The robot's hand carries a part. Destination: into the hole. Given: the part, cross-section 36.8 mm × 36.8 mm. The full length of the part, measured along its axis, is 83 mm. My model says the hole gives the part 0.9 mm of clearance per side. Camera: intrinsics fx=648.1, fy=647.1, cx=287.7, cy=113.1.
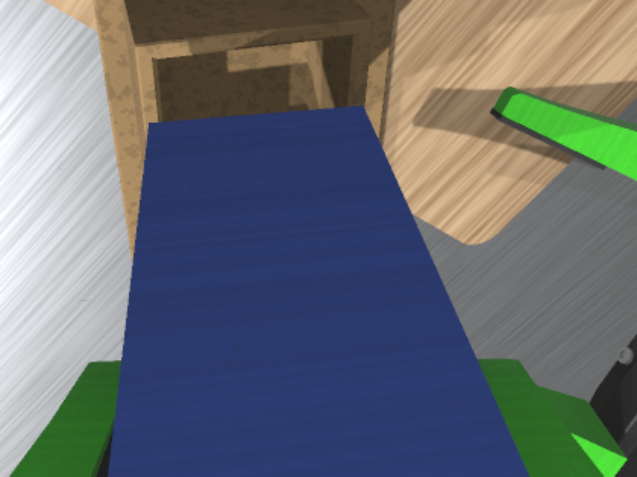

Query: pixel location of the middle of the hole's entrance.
(260, 134)
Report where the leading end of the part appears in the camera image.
(261, 195)
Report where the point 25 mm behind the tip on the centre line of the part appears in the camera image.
(276, 294)
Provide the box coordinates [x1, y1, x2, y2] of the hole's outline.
[157, 38, 355, 222]
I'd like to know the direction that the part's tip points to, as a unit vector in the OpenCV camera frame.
[-0.12, -0.51, 0.85]
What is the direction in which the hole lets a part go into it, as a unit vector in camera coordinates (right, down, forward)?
[-0.29, -0.51, 0.81]
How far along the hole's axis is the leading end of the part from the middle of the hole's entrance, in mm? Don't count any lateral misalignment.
15.4 mm
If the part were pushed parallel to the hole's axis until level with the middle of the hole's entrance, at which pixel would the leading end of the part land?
(242, 149)
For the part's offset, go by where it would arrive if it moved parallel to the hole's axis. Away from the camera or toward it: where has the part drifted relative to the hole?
Away from it
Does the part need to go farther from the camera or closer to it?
Closer to the camera, by 1.7 mm.
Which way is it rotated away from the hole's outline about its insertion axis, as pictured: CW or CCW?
CCW
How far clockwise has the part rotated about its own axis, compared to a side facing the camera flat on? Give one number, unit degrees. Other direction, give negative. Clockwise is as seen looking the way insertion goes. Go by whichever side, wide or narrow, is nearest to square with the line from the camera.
+4
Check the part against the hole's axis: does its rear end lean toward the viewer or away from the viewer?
toward
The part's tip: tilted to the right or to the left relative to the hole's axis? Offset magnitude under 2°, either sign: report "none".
right
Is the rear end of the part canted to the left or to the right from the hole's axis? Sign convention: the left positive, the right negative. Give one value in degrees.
+9
